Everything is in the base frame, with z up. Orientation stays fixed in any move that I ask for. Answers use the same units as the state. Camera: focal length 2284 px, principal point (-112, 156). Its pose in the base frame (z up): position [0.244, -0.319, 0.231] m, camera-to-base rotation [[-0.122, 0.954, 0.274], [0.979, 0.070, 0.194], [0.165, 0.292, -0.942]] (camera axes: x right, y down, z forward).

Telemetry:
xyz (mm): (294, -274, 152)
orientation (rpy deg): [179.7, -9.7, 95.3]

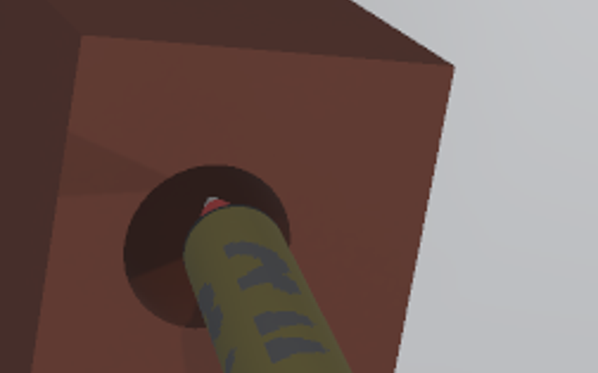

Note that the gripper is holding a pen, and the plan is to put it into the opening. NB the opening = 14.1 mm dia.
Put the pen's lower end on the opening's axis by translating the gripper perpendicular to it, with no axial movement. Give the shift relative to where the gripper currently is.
(5, 1, 0)
